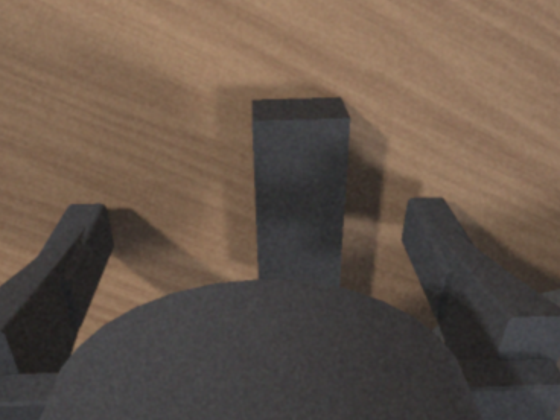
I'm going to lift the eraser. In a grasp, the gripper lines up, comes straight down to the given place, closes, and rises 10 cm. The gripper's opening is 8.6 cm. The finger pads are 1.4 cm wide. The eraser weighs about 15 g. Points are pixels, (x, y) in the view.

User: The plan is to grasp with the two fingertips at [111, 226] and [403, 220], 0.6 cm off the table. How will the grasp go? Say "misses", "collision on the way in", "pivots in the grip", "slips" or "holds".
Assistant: holds
